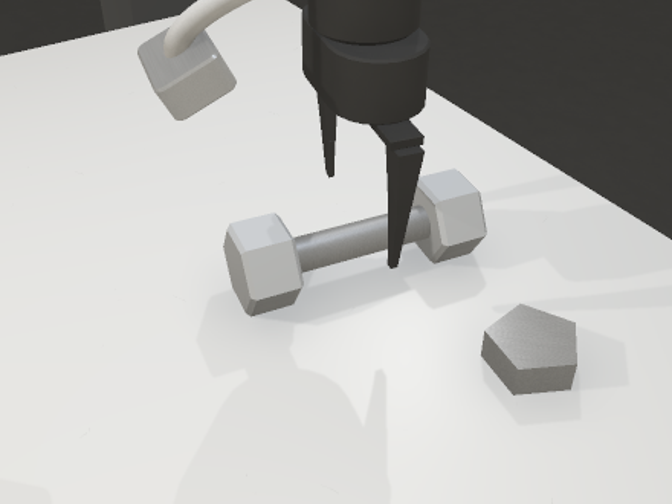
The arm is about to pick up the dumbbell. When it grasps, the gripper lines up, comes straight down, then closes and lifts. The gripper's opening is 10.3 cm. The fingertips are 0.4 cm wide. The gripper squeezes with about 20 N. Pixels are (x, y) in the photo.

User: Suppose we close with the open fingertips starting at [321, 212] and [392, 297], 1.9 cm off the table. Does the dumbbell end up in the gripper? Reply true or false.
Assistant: true
